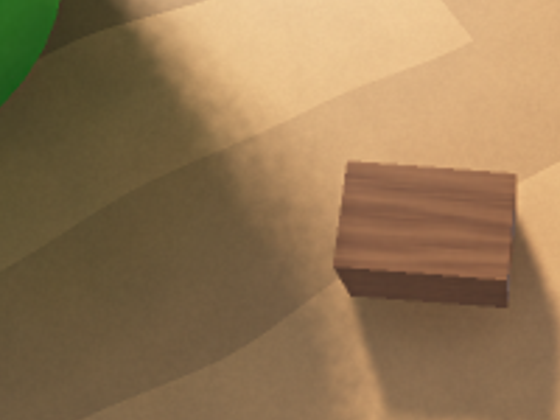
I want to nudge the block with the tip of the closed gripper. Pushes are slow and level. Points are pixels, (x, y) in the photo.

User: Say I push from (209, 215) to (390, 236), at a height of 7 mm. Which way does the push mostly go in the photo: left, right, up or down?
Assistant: right

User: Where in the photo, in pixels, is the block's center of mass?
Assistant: (430, 236)

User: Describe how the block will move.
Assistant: It slides along with almost no turn.
